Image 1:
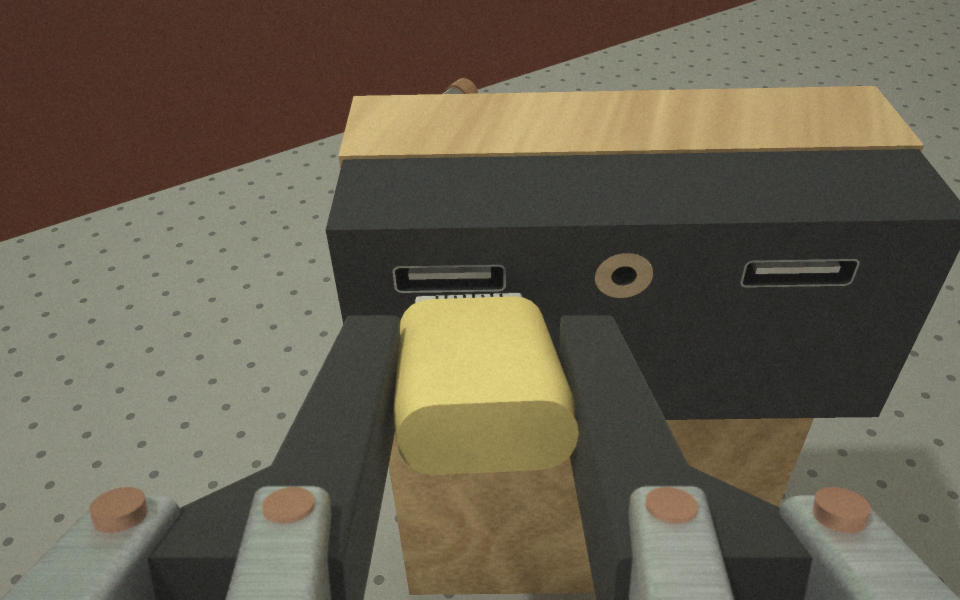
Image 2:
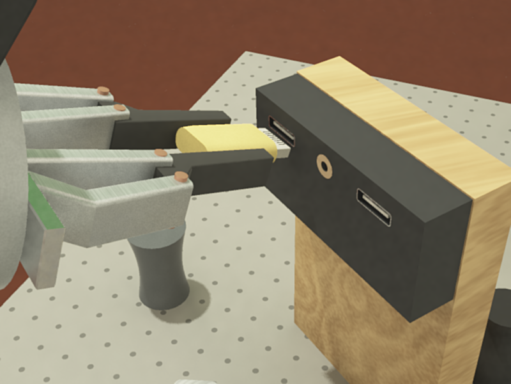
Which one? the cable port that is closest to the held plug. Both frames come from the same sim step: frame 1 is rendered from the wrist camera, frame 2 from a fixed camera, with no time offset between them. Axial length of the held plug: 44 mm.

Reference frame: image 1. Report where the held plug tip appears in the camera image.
(468, 306)
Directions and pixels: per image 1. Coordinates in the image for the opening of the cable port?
(449, 278)
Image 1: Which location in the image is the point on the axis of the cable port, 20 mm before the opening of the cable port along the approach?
(446, 361)
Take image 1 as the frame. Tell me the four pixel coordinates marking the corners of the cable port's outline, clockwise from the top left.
(394, 268), (503, 266), (503, 289), (397, 291)
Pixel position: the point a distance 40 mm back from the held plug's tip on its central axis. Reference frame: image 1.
(486, 422)
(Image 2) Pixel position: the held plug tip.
(276, 142)
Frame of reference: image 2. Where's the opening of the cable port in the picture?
(281, 130)
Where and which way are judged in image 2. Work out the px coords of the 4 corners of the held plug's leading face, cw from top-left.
(264, 127), (291, 148), (288, 157), (261, 137)
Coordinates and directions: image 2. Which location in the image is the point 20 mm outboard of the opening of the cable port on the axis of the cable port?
(241, 146)
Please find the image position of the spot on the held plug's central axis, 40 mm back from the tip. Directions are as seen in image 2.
(199, 147)
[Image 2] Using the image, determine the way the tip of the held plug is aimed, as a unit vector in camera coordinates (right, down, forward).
[0.76, -0.09, 0.65]
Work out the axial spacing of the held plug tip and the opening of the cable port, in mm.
4.9 mm
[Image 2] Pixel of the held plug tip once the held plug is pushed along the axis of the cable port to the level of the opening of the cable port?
(286, 138)
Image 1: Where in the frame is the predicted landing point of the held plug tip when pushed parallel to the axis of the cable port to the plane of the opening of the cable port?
(469, 287)
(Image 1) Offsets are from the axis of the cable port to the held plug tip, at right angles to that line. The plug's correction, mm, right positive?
-3.5 mm
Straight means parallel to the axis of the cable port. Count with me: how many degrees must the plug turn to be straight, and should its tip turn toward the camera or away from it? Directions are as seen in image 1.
21.1 degrees, toward the camera.
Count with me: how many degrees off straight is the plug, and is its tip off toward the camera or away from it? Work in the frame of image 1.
21.1 degrees, away from the camera.
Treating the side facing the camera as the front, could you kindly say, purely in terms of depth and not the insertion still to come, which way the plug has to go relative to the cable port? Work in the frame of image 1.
Toward the front
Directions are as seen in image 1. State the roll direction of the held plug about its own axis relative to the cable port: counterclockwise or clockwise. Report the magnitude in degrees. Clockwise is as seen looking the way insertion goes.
Clockwise, 1.2°
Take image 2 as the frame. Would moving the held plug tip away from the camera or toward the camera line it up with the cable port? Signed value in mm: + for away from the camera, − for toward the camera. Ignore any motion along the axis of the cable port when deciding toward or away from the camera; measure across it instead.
1.2
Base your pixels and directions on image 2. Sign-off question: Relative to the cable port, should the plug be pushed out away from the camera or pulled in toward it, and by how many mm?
Out away from the camera, 1.2 mm
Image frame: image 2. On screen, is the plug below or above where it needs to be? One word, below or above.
below
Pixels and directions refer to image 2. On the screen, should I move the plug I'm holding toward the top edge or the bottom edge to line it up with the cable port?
top
